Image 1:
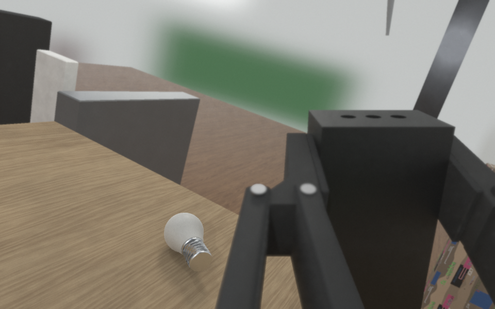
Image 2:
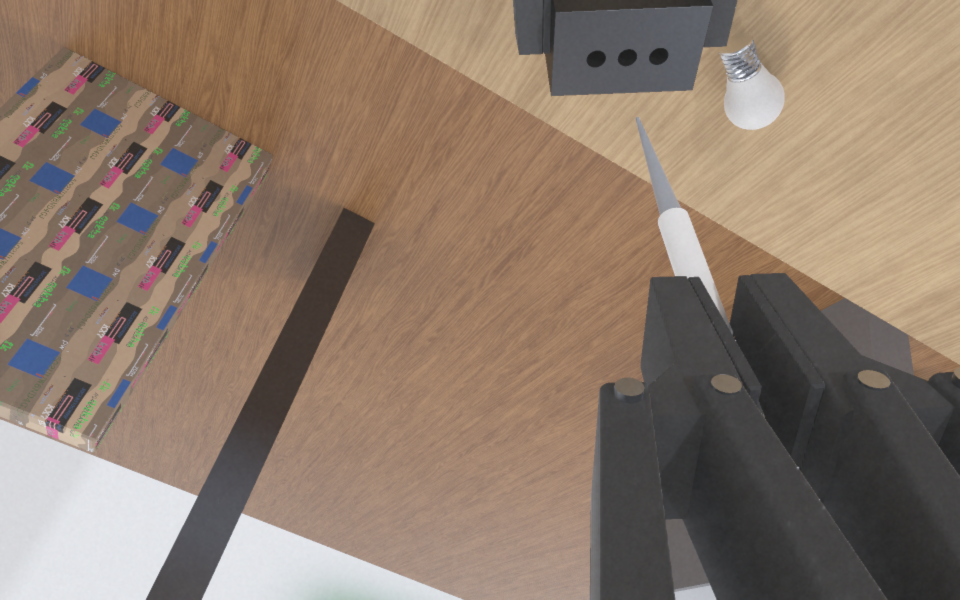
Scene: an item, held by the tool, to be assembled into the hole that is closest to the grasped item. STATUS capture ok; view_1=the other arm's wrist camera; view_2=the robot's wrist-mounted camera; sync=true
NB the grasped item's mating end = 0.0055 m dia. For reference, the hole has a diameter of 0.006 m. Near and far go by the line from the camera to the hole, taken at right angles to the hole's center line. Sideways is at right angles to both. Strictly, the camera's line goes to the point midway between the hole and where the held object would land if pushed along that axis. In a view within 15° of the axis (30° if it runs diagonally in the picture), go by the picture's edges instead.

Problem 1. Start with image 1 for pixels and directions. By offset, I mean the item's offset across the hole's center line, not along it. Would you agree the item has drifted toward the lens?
No
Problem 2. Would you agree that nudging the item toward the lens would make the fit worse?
No
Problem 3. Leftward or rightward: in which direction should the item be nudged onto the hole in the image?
Leftward
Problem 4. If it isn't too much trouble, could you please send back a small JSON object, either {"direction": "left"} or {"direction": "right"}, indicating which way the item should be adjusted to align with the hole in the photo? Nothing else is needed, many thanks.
{"direction": "left"}
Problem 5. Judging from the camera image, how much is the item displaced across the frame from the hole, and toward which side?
2 mm toward the right
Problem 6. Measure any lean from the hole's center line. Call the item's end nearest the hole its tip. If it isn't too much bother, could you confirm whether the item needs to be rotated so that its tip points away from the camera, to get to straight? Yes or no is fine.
No
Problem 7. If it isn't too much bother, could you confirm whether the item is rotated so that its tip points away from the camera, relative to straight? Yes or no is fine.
Yes
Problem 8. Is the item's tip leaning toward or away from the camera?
It's leaning away from the camera.
